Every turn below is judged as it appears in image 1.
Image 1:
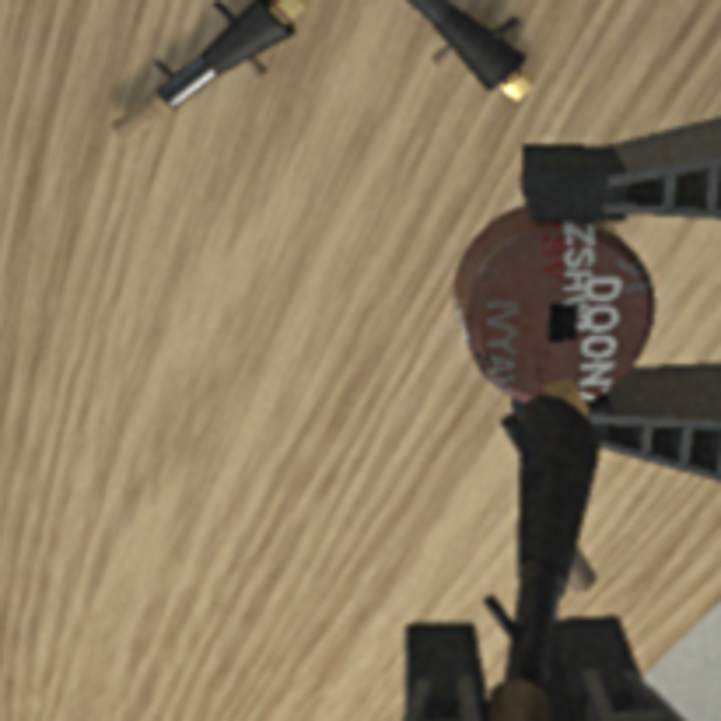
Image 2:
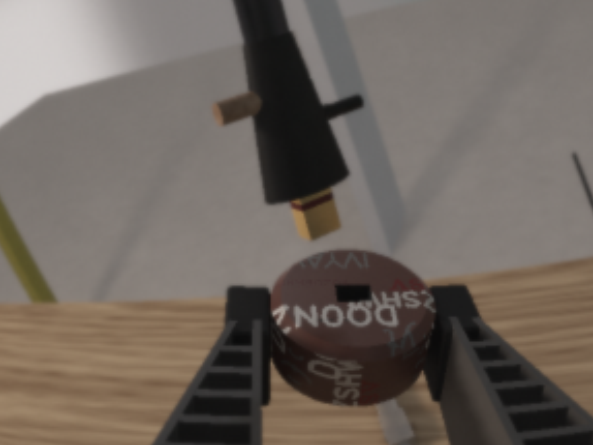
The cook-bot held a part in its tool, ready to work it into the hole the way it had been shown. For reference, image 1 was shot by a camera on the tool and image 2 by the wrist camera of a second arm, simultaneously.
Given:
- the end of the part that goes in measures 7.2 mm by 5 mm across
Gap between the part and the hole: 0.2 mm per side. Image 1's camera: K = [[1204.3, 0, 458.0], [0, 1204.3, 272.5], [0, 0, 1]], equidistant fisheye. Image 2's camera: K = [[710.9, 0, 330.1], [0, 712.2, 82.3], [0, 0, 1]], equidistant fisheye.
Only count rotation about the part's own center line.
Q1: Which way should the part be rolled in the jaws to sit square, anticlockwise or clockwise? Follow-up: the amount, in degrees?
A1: 29.0° clockwise
